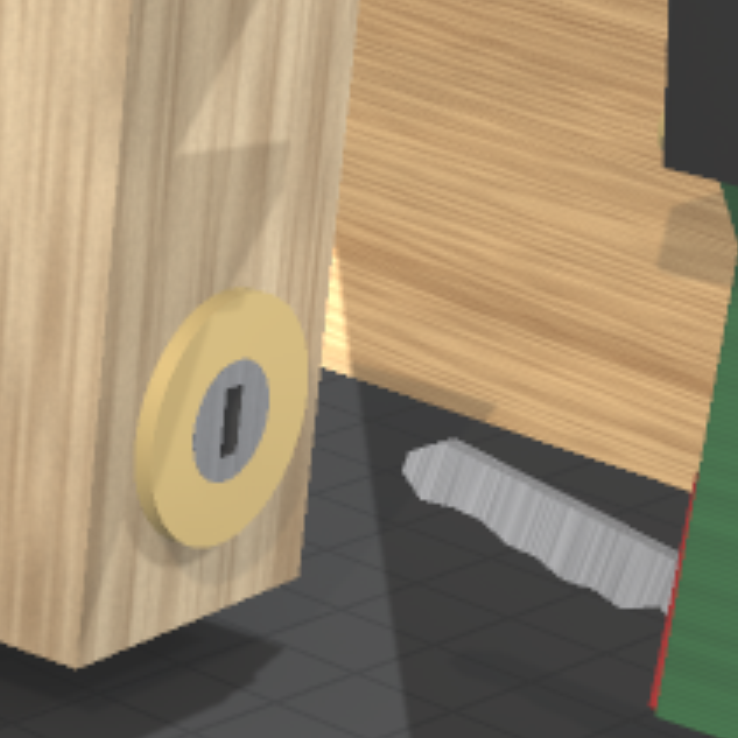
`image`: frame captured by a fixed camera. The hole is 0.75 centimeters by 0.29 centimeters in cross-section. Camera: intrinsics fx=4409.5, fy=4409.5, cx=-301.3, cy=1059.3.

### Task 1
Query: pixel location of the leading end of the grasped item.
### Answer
(411, 459)
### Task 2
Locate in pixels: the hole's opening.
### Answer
(231, 421)
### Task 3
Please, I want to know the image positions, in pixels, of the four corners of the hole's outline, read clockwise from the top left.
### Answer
(226, 389), (243, 383), (236, 452), (219, 458)
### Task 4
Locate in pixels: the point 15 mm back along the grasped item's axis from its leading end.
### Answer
(537, 523)
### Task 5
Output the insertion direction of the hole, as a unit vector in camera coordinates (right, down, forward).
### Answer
[-0.74, -0.33, 0.59]
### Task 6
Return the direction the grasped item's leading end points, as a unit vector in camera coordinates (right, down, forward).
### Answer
[-0.75, -0.48, 0.46]
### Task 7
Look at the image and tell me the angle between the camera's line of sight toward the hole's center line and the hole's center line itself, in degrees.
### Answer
57
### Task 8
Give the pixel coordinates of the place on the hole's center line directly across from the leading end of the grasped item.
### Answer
(416, 478)
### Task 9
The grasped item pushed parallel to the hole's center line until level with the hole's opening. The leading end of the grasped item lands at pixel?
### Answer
(226, 402)
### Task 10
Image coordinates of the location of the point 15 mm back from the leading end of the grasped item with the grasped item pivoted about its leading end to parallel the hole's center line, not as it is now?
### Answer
(539, 498)
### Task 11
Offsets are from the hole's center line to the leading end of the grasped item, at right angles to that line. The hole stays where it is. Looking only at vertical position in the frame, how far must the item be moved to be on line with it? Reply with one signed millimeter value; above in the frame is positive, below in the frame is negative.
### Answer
-1.6 mm
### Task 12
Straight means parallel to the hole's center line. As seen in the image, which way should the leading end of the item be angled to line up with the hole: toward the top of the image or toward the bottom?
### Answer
bottom
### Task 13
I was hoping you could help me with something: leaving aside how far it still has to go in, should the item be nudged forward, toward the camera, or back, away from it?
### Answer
back
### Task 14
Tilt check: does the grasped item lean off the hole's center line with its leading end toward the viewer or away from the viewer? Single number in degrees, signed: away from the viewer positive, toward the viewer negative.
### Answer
-7
